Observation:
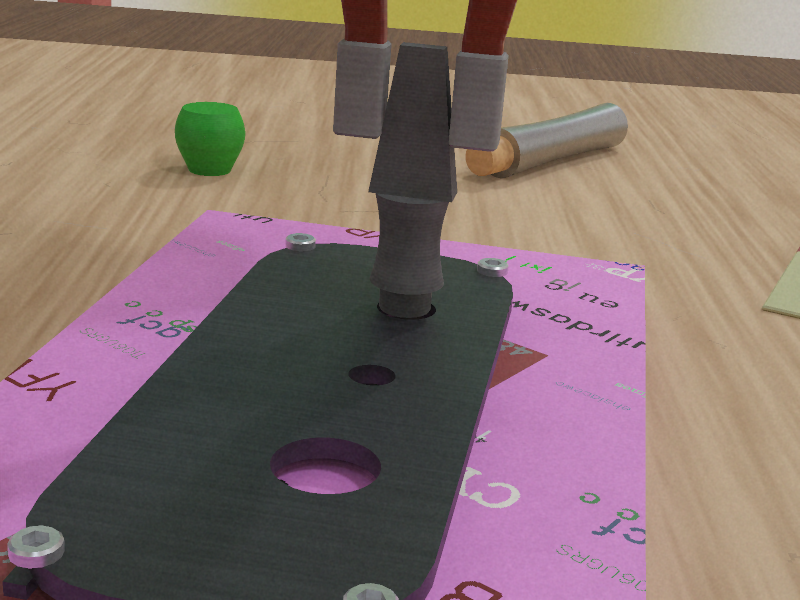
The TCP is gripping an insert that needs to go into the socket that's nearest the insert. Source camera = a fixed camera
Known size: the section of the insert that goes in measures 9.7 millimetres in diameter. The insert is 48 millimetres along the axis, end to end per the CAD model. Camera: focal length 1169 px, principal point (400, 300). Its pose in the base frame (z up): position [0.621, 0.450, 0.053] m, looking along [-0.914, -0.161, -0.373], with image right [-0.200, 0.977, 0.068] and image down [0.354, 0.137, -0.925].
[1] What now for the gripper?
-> Shift the insert 1 mm away from the camera. Then push it straight in.
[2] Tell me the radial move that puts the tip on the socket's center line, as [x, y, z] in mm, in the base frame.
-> [-0.6, 0.2, 0.0]
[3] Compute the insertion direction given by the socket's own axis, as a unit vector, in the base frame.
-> [0.00, 0.00, -1.00]
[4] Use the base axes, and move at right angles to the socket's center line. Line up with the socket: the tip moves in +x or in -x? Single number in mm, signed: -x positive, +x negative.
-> 1
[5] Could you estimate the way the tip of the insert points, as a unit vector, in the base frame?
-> [0.00, 0.00, -1.00]
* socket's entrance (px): (406, 308)
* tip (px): (404, 308)
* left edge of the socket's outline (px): (377, 305)
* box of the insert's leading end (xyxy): [380, 298, 429, 317]
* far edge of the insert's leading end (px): (405, 298)
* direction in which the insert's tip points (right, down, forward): [-0.07, 0.93, 0.37]
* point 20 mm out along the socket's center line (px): (414, 205)
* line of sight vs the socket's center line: 67.7°
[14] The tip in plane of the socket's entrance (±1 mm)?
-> yes
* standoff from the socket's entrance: 0 mm
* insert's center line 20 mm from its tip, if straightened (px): (412, 205)
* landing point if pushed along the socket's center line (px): (404, 308)
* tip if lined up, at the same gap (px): (406, 307)
